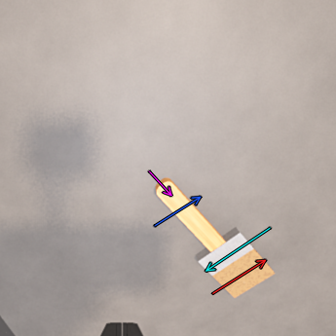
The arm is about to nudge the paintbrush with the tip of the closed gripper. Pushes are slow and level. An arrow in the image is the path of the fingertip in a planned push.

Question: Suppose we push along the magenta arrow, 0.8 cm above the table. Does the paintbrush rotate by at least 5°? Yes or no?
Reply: No
